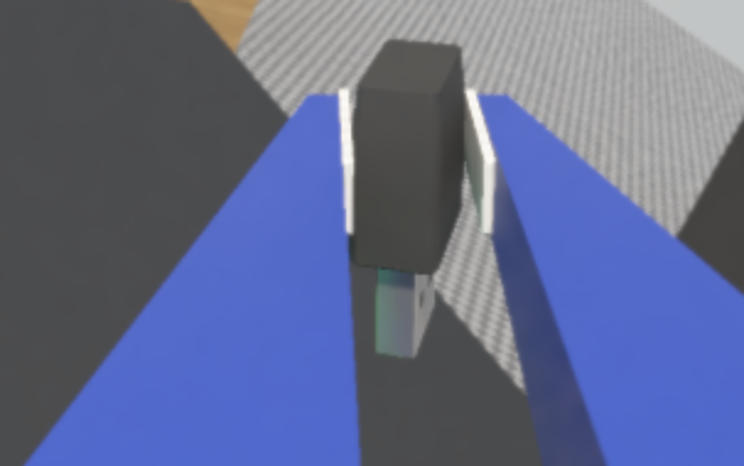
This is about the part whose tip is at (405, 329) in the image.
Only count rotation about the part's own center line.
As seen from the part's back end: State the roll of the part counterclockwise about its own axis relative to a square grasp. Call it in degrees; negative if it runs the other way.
-16

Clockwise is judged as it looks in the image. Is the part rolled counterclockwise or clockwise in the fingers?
Clockwise

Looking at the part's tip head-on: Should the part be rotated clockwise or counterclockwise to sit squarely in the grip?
Clockwise
